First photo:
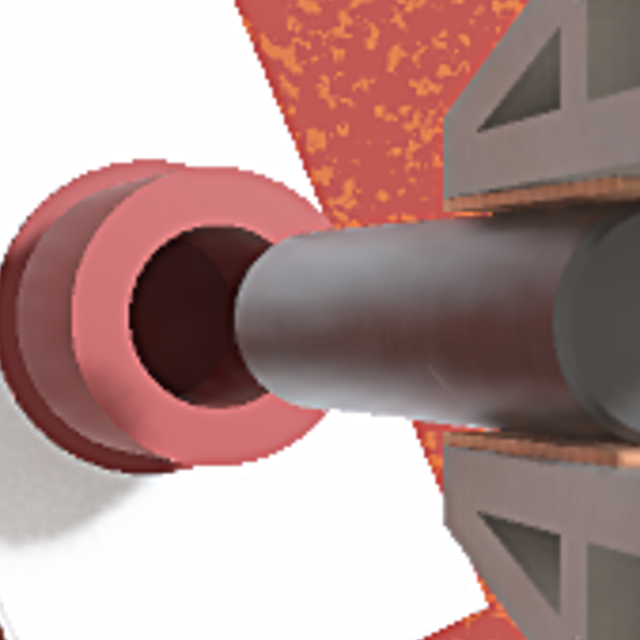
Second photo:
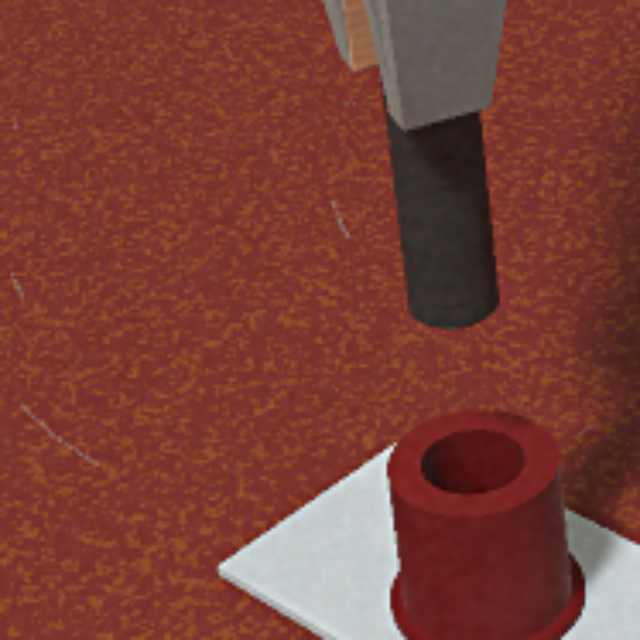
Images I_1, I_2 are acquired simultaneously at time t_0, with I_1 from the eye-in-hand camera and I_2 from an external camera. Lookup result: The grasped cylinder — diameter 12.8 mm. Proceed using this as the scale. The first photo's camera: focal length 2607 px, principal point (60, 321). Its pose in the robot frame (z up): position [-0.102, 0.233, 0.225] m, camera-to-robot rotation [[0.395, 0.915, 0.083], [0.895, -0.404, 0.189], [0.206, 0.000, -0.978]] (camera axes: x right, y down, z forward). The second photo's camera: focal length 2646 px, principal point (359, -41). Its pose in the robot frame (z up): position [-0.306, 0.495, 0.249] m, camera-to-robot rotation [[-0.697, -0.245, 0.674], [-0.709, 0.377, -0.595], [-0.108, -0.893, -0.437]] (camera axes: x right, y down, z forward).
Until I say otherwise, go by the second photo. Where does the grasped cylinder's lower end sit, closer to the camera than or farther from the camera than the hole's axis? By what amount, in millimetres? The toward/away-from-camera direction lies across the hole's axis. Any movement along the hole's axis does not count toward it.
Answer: 0 mm
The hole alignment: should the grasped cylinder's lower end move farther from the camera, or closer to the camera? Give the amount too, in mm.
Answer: 0 mm
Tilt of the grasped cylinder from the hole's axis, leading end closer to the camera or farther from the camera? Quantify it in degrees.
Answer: 0 degrees
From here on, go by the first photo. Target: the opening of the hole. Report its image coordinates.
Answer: (218, 316)
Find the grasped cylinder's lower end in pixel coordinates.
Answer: (318, 320)
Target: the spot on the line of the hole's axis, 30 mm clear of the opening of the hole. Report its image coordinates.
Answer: (330, 315)
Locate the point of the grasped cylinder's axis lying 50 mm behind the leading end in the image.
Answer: (601, 321)
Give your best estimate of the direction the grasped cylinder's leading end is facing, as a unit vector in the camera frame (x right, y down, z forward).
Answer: [-0.21, 0.00, 0.98]
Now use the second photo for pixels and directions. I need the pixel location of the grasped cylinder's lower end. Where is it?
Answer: (454, 305)
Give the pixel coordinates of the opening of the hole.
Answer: (472, 461)
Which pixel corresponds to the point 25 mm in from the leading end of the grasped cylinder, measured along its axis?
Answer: (436, 151)
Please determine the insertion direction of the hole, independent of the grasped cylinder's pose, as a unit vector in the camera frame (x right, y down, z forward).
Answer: [0.11, 0.89, 0.44]
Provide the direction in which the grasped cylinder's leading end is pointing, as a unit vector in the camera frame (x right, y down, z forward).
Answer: [0.11, 0.89, 0.43]
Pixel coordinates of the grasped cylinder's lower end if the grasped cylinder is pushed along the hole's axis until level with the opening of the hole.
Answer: (471, 460)
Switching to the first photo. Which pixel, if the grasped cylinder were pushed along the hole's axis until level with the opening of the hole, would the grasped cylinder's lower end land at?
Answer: (219, 320)
